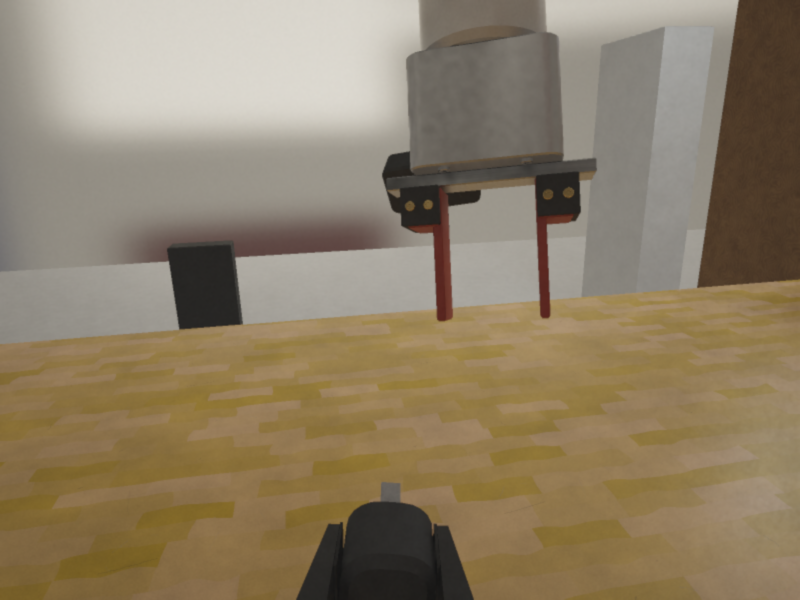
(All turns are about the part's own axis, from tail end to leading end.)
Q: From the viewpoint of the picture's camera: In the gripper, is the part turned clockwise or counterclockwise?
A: clockwise

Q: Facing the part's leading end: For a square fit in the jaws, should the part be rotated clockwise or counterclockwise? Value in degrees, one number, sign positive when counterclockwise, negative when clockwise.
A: -4

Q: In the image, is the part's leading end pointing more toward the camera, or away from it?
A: away
